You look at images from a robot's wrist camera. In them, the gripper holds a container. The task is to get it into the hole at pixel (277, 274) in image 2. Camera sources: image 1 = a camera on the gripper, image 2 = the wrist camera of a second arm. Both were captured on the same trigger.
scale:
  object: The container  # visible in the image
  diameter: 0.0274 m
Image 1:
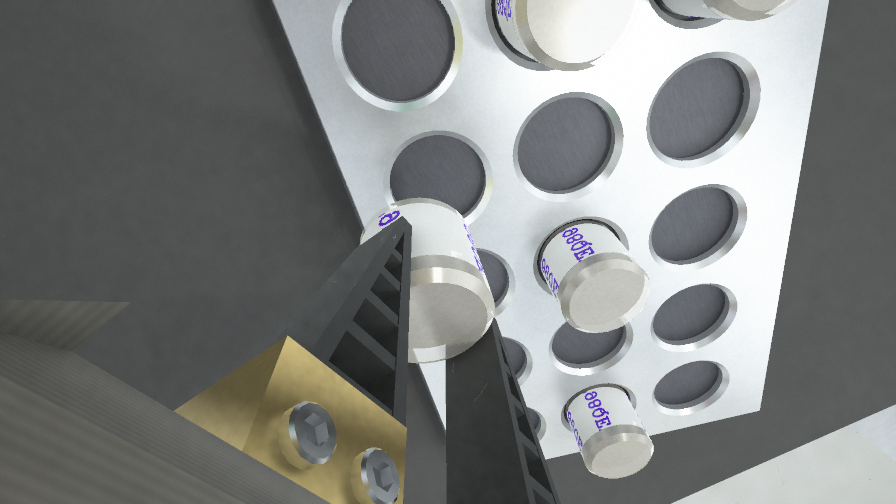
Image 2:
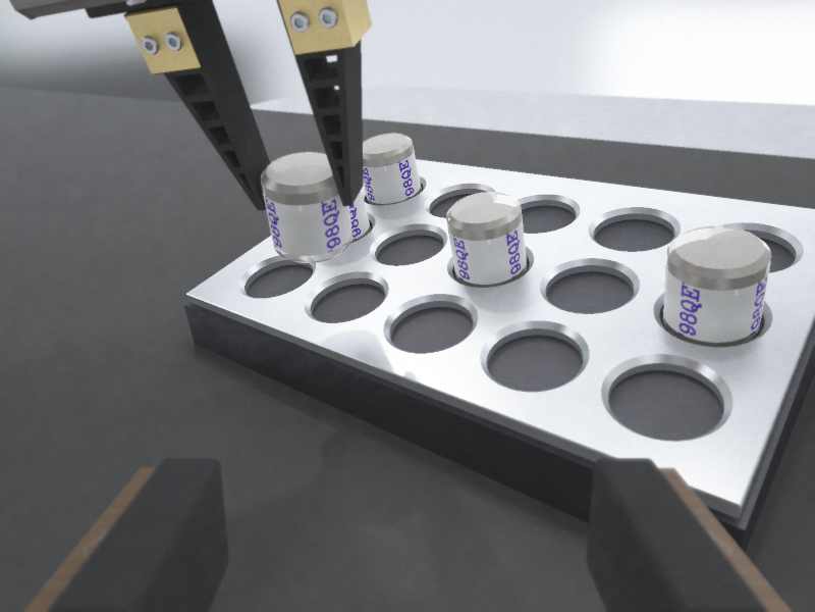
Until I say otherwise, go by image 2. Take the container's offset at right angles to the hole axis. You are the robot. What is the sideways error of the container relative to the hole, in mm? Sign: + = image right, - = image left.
+16.8 mm
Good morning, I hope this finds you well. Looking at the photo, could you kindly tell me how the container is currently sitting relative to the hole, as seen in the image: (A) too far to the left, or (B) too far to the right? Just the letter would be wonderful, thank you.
B
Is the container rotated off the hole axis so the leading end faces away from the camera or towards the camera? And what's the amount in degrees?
away, 6 degrees
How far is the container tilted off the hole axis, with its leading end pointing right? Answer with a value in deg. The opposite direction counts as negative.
-8
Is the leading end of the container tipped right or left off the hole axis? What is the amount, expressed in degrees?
left, 8 degrees
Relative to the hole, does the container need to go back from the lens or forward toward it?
Back from the lens, 38.6 mm.
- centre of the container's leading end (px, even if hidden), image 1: (414, 240)
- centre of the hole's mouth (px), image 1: (398, 45)
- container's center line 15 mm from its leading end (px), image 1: (422, 280)
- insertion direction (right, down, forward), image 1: [-0.08, -0.51, 0.86]
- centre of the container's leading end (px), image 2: (313, 244)
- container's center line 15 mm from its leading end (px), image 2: (308, 206)
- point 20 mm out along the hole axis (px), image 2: (262, 233)
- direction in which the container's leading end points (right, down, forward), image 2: [0.03, 0.78, 0.63]
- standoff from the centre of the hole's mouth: 28.5 mm
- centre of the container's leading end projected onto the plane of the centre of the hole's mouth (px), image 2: (334, 308)
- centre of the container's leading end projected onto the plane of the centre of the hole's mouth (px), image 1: (413, 196)
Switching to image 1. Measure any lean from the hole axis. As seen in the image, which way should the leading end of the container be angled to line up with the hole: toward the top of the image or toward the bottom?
bottom
